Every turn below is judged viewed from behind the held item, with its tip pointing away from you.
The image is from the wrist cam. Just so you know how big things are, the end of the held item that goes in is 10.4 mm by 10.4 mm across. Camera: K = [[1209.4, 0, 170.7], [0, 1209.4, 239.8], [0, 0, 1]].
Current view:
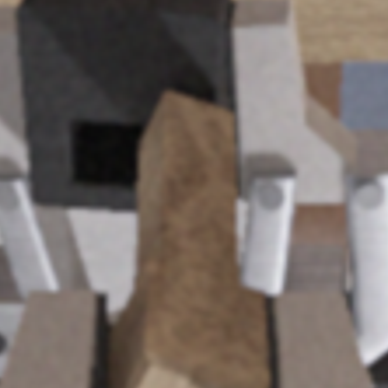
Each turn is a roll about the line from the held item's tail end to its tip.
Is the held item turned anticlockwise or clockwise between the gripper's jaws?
clockwise

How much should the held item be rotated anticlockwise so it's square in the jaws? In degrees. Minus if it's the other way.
21
